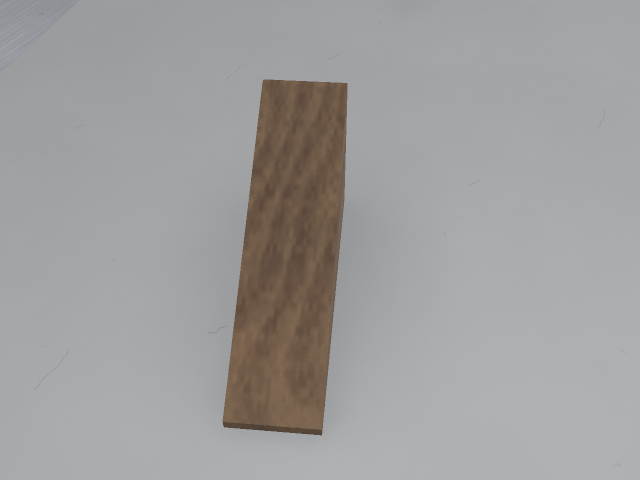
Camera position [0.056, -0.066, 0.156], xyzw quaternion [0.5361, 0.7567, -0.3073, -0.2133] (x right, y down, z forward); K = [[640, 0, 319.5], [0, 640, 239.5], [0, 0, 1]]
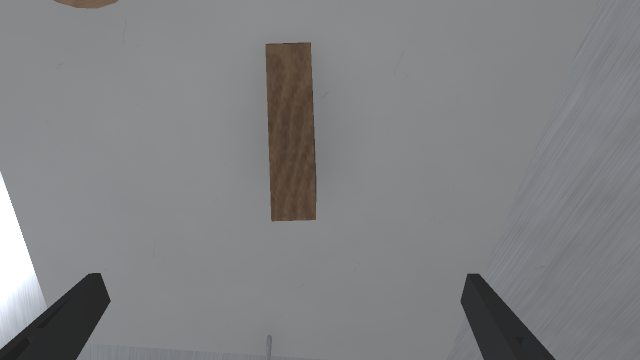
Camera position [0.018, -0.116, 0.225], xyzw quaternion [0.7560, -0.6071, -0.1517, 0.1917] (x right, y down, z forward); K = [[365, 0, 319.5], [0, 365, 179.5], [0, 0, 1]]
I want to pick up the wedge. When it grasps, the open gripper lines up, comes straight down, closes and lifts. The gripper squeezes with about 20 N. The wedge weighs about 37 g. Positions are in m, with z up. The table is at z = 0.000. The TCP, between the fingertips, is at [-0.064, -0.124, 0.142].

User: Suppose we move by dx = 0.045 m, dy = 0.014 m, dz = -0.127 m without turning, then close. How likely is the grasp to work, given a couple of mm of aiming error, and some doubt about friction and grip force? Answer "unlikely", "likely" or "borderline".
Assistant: unlikely

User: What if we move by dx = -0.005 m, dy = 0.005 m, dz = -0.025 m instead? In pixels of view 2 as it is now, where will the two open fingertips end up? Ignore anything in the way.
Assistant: [125, 246] and [421, 247]

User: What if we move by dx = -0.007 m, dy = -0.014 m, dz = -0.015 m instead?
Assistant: [169, 276] and [478, 277]

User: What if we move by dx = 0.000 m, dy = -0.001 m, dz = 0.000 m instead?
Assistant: [110, 288] and [468, 288]
